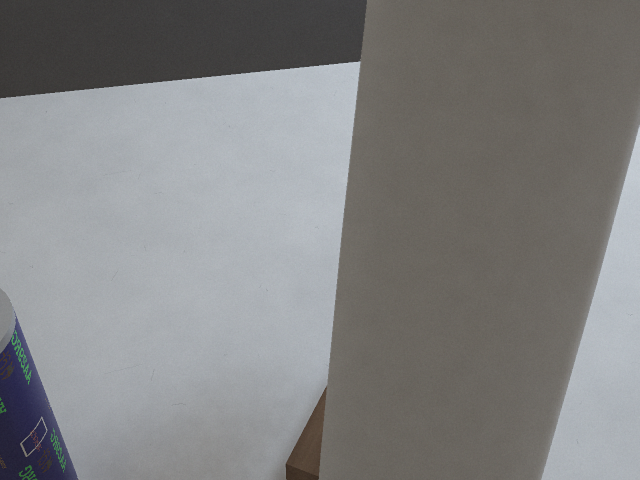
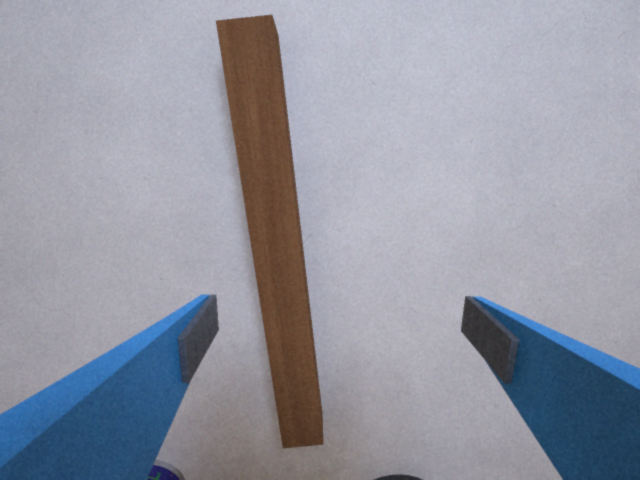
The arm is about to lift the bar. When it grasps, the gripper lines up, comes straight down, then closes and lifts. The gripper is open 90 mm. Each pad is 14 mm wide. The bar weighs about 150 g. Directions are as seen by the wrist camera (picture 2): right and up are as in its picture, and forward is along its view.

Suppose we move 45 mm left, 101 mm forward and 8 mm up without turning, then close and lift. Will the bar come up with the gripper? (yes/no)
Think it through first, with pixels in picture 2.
Open fingertips: (197, 267) and (331, 268)
Their height above the table: 15 mm
Way in: clear.
The fingers overlap it by 15 mm from their tips.
Width at the pads: 30 mm
Once gripped, the pads press on it head-on.
Weight: about 150 g
Center of mass: (280, 260), 6 mm horizontally from the middle of where it's gripped
The pads can hold that.
Answer: yes
